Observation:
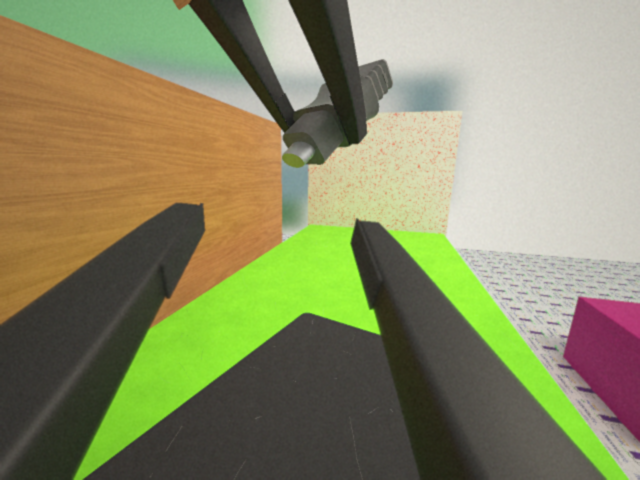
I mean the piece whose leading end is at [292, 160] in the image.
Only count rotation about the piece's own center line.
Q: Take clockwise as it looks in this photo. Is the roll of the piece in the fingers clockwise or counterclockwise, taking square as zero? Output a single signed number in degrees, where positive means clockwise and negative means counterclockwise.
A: -5
